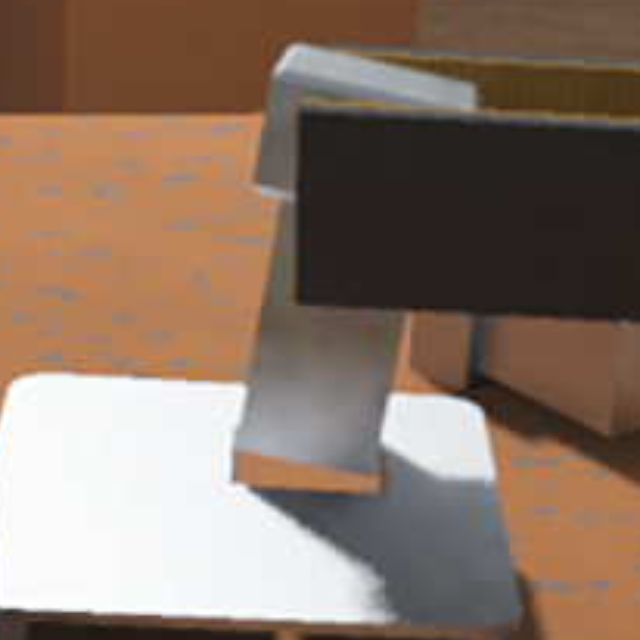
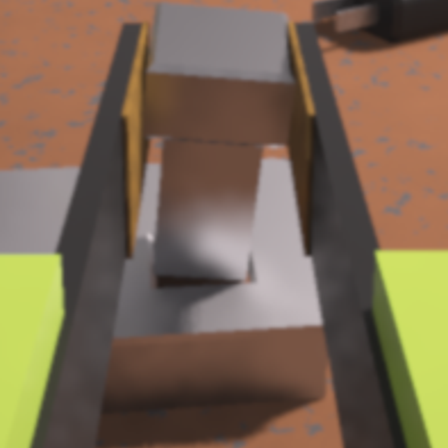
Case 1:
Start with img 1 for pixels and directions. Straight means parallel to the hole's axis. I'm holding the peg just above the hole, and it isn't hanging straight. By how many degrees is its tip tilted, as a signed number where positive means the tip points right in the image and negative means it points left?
-7.9°
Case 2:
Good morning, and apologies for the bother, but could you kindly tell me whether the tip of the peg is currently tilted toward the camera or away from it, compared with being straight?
Toward
